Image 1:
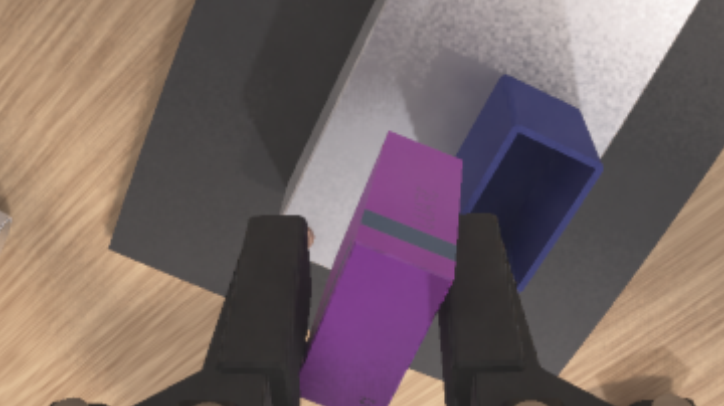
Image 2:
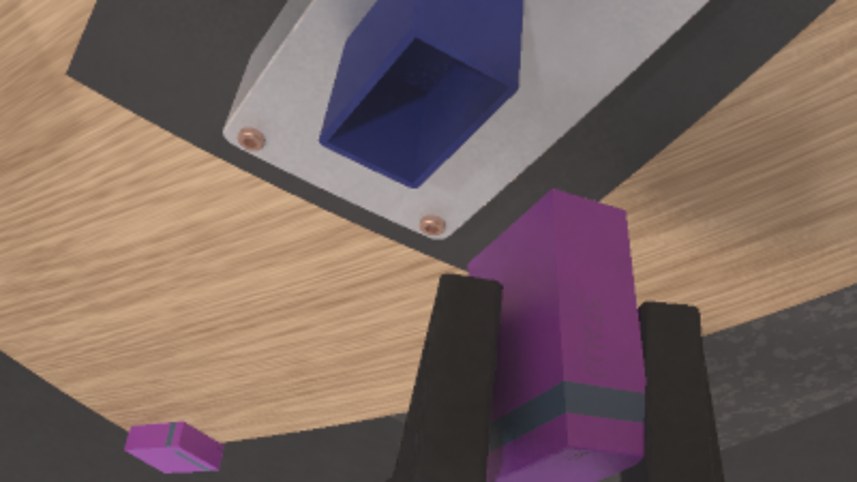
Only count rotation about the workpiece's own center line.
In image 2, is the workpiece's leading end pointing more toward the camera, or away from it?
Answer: away
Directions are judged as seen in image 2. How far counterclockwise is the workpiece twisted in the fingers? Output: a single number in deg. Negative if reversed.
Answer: -22
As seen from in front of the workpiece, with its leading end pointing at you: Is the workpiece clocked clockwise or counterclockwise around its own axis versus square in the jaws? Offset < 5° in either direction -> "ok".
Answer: counterclockwise
